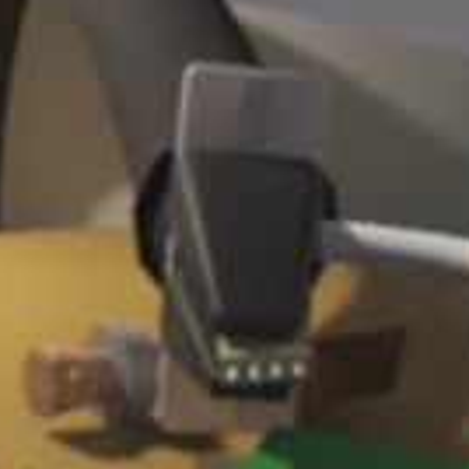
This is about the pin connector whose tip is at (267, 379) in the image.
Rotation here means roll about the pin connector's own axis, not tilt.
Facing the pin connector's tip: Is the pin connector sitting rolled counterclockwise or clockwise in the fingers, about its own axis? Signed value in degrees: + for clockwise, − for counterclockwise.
-8

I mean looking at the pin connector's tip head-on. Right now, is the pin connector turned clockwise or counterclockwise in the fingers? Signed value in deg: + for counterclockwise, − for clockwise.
+8

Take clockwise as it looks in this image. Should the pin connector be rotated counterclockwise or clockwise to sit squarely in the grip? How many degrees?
8° clockwise
